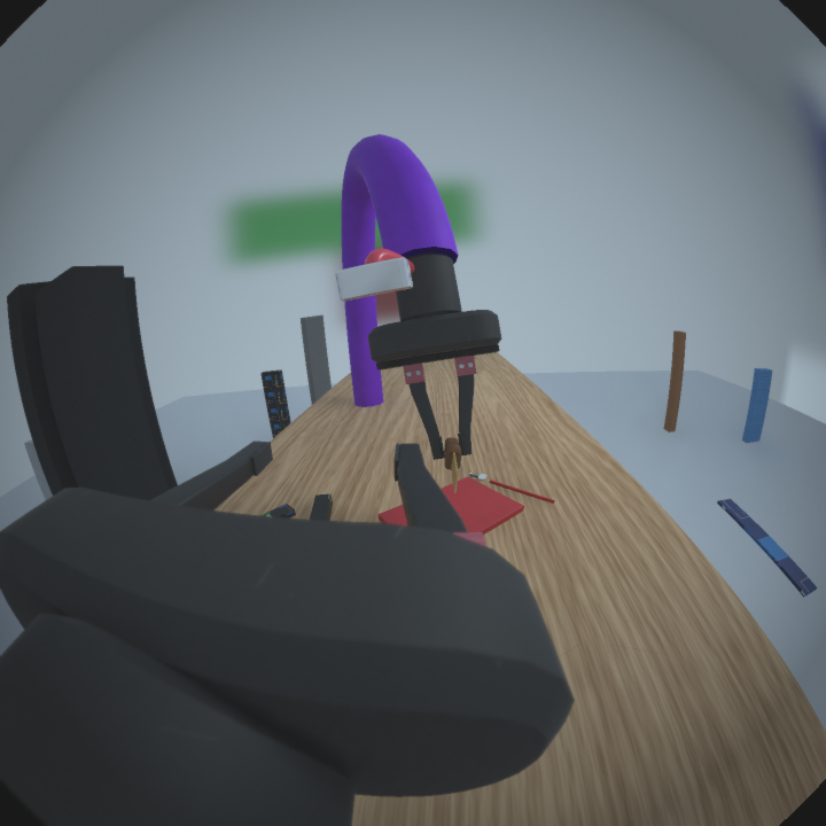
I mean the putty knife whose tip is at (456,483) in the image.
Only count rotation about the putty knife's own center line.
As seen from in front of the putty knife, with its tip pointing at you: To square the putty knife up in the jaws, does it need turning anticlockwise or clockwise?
anticlockwise
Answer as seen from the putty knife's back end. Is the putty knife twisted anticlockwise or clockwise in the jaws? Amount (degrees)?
13° anticlockwise
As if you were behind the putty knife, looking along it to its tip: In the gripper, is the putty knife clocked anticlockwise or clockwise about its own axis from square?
anticlockwise
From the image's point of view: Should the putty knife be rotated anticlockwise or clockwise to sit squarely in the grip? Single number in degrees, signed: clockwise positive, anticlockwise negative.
-13
